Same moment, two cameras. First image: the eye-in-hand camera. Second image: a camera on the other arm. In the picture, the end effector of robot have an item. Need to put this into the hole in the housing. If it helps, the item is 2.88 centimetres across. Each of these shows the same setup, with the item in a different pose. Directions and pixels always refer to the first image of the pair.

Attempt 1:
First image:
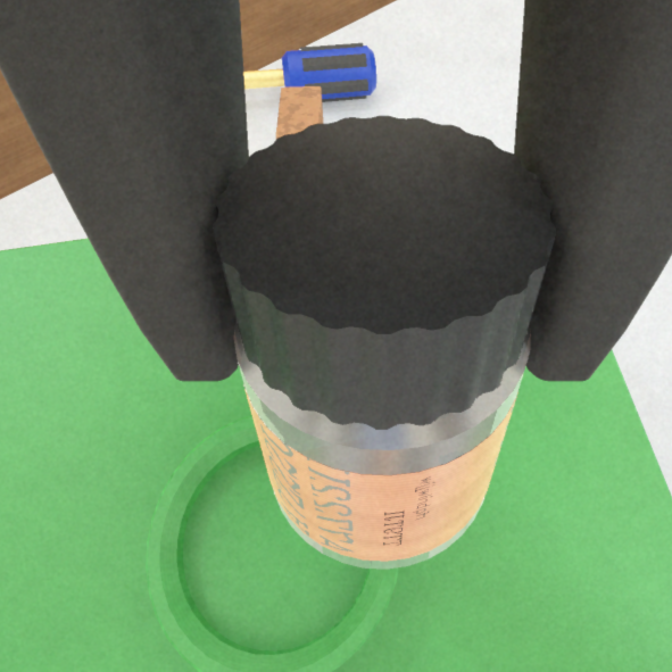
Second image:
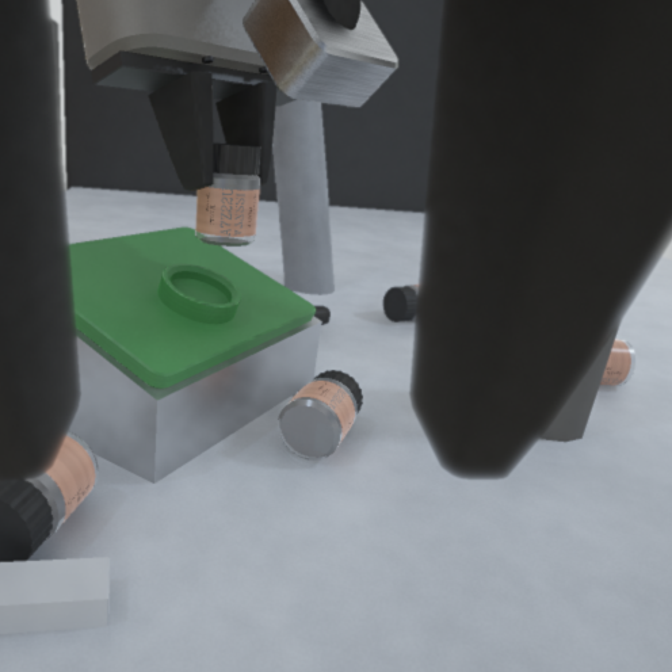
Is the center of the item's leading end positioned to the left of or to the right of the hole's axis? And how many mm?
right, 15 mm
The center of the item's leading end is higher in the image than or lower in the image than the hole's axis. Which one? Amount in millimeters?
higher, 9 mm
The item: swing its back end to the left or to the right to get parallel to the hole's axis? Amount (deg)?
right, 3 degrees
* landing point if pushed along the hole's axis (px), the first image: (372, 475)

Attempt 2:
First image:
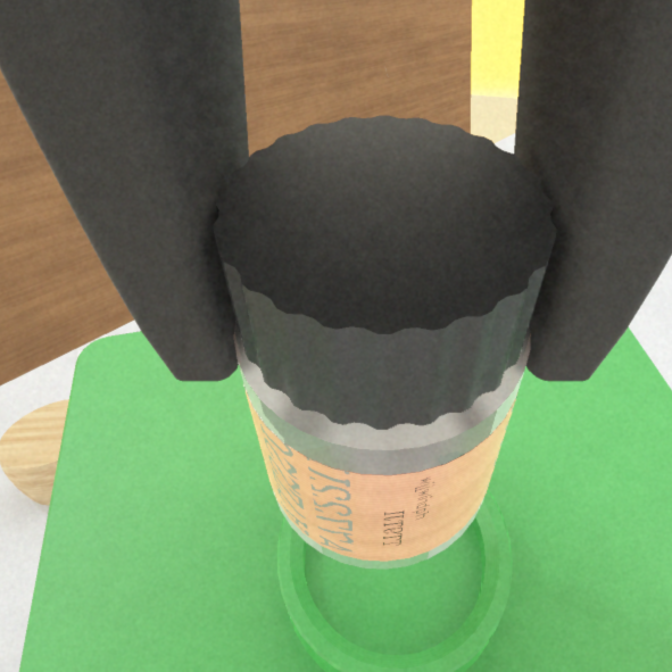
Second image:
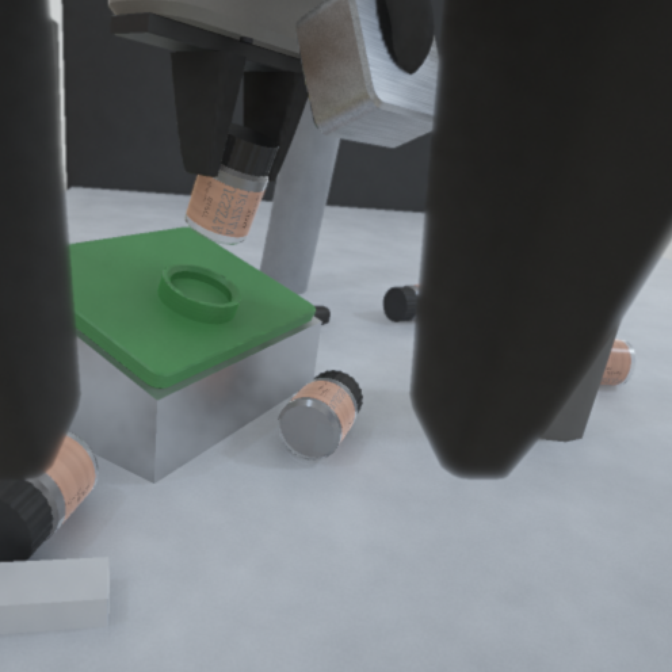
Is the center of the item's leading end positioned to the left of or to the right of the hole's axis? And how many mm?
left, 3 mm
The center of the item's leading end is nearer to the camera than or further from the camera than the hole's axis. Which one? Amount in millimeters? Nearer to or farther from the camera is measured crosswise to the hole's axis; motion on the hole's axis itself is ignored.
further, 1 mm
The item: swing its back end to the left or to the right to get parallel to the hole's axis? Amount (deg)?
0 degrees
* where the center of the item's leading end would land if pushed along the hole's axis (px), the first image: (377, 534)
